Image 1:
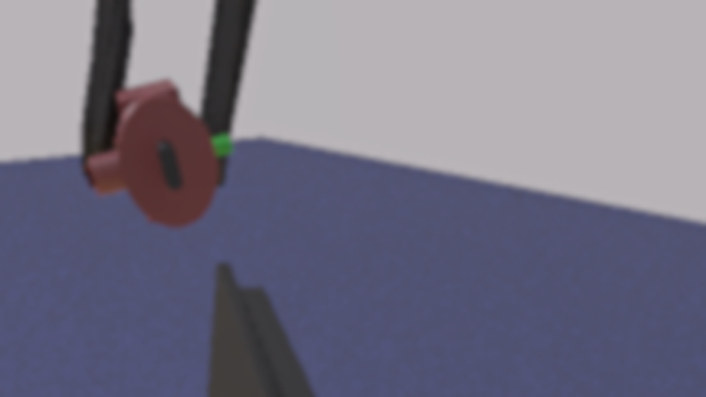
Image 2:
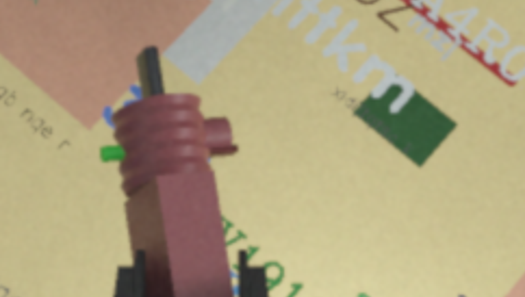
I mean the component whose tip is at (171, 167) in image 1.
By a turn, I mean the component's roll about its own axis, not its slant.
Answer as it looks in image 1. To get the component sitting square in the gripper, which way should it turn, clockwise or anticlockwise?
clockwise
